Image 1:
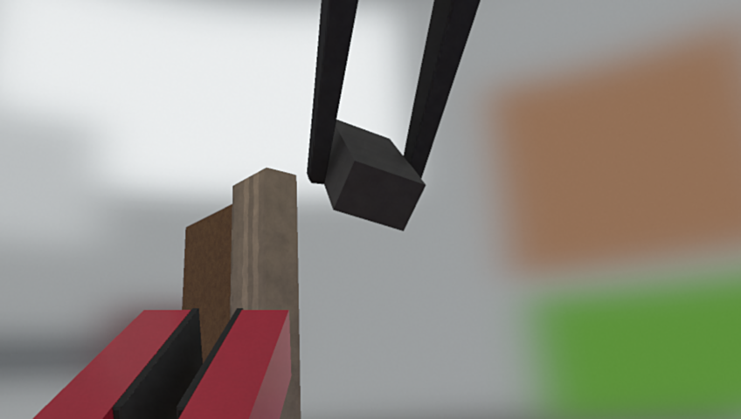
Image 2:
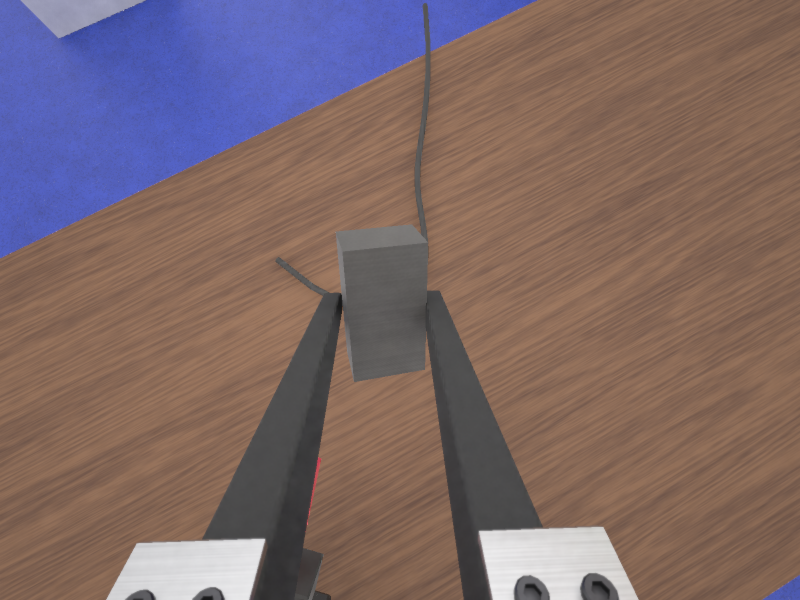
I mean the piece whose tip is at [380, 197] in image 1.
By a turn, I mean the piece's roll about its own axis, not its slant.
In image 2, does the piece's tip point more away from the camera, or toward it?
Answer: Away
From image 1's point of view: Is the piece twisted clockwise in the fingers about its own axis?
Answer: Yes
